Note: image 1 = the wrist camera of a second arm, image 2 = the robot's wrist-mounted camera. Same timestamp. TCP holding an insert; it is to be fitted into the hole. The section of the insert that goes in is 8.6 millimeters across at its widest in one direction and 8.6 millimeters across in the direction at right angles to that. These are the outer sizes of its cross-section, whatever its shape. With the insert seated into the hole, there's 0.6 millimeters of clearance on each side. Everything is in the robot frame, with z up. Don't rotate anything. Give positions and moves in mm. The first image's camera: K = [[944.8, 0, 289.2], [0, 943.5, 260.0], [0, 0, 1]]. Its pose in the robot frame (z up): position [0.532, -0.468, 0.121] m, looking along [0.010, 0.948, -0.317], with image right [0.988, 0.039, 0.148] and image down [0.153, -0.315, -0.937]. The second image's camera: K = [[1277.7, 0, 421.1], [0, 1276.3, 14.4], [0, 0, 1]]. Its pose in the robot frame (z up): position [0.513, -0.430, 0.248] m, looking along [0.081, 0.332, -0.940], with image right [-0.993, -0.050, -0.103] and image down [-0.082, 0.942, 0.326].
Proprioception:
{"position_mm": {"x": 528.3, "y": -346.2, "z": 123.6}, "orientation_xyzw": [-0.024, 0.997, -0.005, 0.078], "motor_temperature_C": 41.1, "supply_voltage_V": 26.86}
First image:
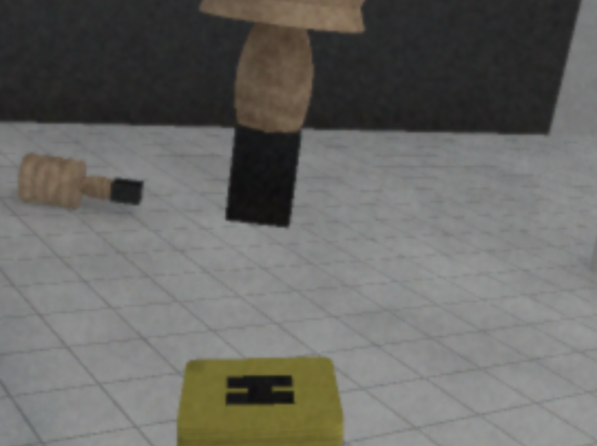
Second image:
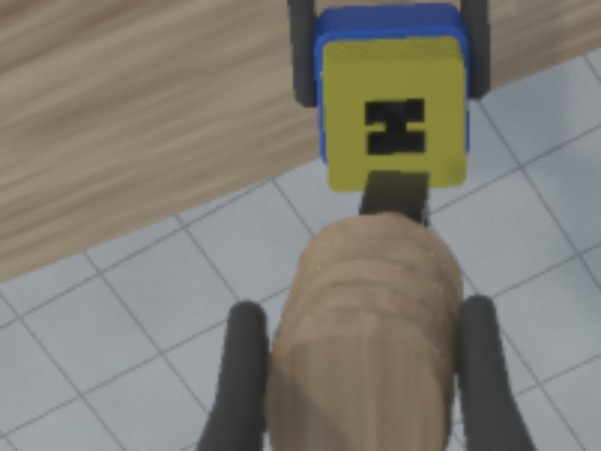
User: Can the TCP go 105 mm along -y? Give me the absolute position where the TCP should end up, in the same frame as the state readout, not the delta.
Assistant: {"x": 528.3, "y": -451.2, "z": 123.6}
